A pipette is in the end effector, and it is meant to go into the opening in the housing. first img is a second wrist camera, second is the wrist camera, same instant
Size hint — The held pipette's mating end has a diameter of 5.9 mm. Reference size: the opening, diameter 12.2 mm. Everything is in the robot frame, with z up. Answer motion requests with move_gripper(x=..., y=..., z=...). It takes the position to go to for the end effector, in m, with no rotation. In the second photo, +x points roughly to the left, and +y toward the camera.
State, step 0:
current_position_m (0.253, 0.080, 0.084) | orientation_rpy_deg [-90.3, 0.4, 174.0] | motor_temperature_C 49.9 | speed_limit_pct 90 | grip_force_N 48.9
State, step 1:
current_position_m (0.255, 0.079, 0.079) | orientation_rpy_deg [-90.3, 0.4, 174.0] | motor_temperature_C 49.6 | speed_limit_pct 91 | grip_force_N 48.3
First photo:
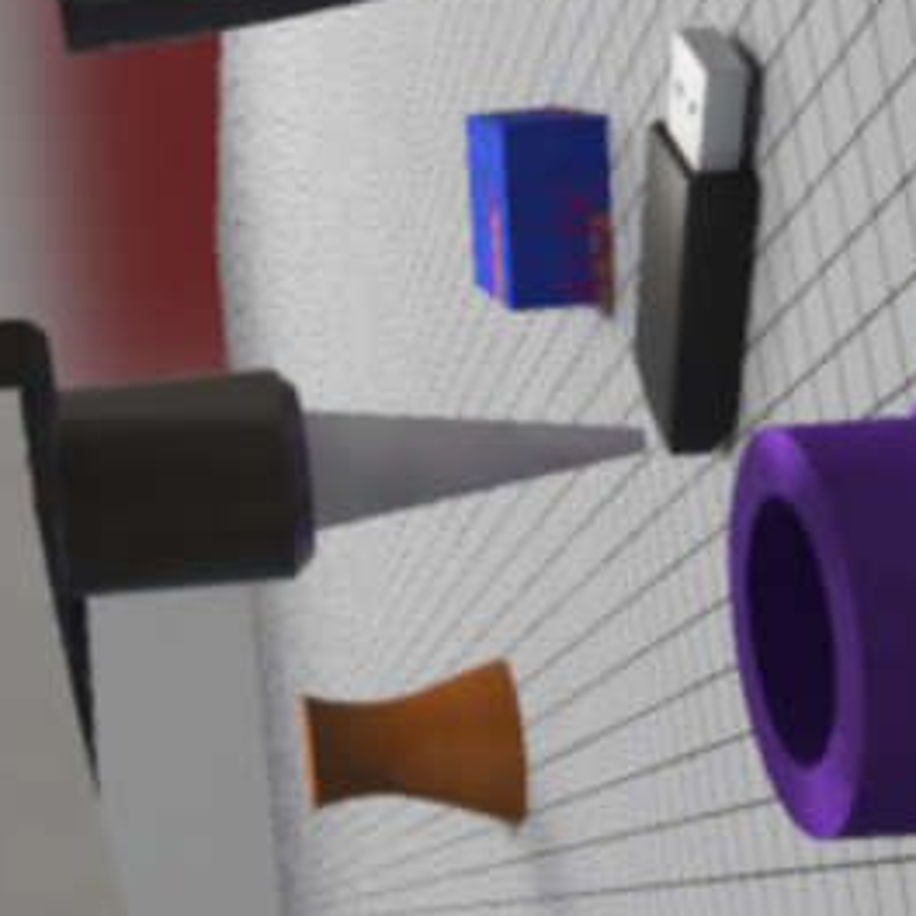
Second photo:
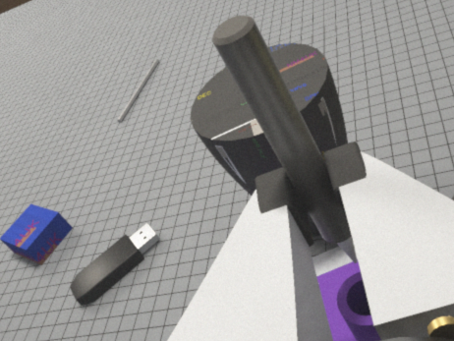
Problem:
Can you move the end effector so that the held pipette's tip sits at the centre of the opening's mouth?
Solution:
move_gripper(x=0.256, y=0.089, z=0.074)
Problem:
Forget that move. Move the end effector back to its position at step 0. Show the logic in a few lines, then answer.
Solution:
Now at (0.255, 0.079, 0.079)
Move by (-0.002, 0.001, 0.005)
x: 0.255 - 0.002 = 0.253
y: 0.079 + 0.001 = 0.080
z: 0.079 + 0.005 = 0.084
Answer: move_gripper(x=0.253, y=0.080, z=0.084)
